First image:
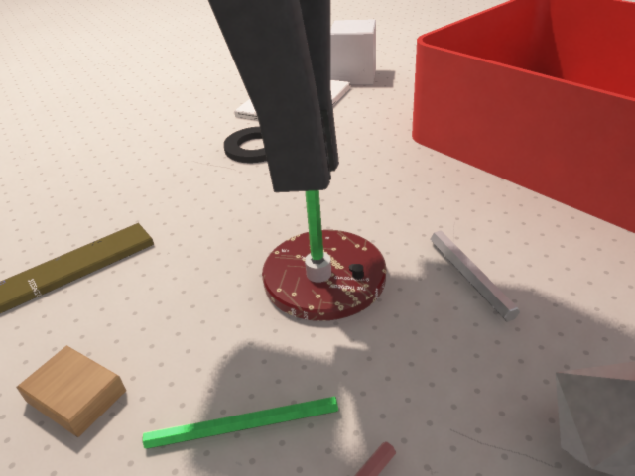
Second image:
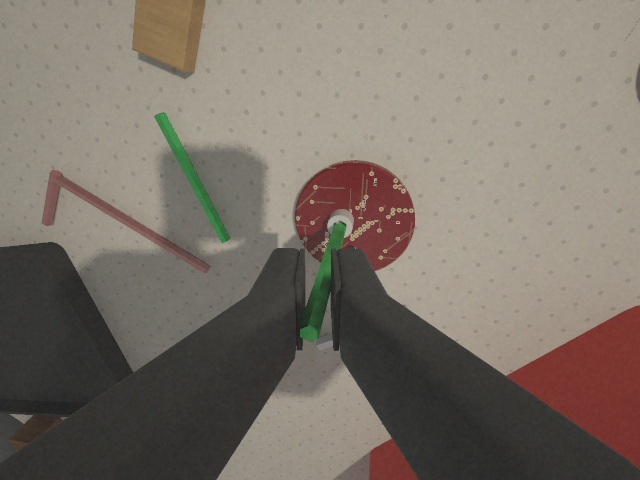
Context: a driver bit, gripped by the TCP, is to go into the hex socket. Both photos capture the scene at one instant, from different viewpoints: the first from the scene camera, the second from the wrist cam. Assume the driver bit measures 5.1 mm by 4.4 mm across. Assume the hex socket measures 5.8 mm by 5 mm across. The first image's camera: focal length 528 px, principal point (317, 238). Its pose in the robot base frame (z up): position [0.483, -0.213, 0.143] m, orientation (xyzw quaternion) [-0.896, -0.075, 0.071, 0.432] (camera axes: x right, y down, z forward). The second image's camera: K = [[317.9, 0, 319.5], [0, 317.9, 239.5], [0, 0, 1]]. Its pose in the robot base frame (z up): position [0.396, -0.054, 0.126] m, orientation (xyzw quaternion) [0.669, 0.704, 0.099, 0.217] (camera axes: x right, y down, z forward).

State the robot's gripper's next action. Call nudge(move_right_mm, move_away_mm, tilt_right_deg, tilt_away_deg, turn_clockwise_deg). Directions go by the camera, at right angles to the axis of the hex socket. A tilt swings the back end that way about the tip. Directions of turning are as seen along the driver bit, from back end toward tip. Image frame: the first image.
nudge(0.0, -0.2, 0, 0, 0)

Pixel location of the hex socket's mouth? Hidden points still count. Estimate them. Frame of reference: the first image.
(317, 259)

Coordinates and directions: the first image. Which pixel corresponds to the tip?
(317, 256)

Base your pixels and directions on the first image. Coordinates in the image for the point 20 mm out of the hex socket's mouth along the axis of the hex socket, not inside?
(314, 216)

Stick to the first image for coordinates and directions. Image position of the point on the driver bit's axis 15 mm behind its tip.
(314, 224)

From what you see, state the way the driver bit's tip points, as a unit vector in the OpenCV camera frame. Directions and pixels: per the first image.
[0.06, 0.78, 0.62]

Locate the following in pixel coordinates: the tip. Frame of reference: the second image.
(339, 228)

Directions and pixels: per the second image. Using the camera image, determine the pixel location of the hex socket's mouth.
(339, 227)

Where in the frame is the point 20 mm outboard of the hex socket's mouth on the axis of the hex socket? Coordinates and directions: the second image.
(332, 250)

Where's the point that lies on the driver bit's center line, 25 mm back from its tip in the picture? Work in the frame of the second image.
(330, 260)

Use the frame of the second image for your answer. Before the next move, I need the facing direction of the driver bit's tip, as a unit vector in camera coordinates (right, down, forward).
[0.17, -0.43, 0.89]

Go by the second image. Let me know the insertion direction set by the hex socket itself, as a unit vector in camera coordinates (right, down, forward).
[0.17, -0.43, 0.89]

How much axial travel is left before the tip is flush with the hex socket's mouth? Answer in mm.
1.4 mm

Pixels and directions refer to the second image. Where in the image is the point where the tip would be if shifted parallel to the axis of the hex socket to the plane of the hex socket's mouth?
(340, 226)

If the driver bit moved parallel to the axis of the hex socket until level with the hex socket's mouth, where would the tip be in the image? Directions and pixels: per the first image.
(317, 259)
